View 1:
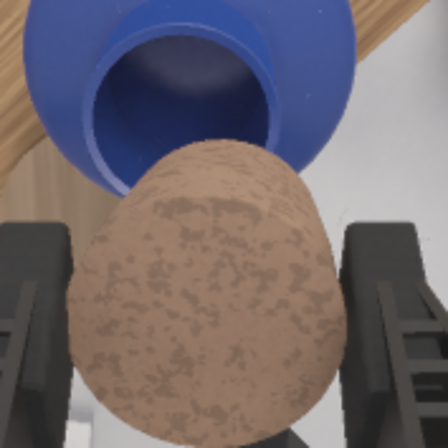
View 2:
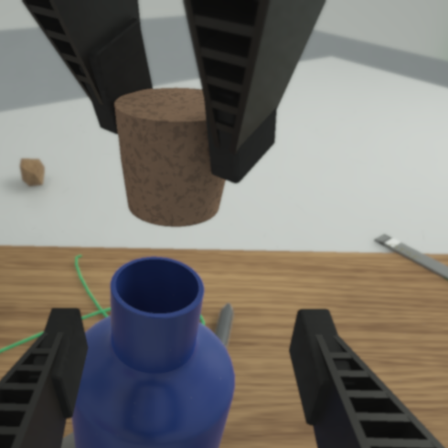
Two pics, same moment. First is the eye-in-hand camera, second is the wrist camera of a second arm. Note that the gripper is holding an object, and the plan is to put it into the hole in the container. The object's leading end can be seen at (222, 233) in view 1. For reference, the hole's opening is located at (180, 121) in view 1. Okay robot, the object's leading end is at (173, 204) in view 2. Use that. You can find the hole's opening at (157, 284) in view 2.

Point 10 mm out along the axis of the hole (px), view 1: (178, 139)
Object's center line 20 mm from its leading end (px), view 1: (211, 293)
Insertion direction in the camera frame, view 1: [0.10, -0.31, 0.95]
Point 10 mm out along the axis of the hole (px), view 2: (158, 263)
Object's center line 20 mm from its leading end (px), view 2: (175, 140)
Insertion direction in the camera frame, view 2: [-0.04, 0.77, 0.64]
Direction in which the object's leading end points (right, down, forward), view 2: [0.00, 0.81, 0.59]
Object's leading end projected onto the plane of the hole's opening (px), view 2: (164, 299)
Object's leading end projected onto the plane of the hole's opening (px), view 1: (222, 145)
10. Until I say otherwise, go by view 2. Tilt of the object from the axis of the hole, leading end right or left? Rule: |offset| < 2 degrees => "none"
Right
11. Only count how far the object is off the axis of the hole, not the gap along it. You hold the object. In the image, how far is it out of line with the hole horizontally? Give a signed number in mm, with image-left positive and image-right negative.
-3.3 mm
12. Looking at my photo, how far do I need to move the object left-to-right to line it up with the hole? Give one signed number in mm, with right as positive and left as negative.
-3.3 mm
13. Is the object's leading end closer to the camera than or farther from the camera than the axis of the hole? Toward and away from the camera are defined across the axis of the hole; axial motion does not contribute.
Closer
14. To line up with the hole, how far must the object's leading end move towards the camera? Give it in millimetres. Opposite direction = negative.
-8.1
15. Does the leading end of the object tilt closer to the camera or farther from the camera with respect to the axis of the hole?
Closer
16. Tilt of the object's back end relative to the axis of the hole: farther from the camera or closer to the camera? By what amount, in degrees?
3 degrees farther
